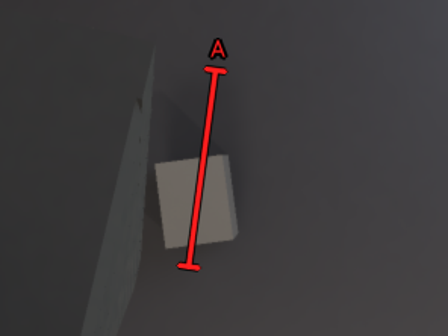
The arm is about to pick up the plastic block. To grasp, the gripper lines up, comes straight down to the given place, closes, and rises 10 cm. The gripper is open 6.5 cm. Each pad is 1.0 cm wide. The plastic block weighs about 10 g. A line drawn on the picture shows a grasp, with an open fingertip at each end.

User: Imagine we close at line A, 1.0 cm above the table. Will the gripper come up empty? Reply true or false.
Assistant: false
